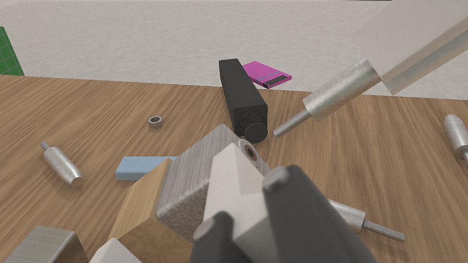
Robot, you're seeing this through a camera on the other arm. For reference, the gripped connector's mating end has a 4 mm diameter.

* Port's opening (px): [250, 152]
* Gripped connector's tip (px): [274, 135]
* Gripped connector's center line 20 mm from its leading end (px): [315, 107]
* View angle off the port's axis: 67°
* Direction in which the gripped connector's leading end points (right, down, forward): [-0.74, 0.54, 0.39]
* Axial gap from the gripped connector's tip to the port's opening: 11.9 mm
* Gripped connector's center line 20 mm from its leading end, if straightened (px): [315, 107]
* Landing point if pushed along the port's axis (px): [253, 150]
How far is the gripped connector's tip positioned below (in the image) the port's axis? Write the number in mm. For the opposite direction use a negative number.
-0.3
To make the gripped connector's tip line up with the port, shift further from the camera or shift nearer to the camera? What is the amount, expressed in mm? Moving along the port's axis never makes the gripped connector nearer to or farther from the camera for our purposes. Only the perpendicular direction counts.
Nearer, 3.7 mm
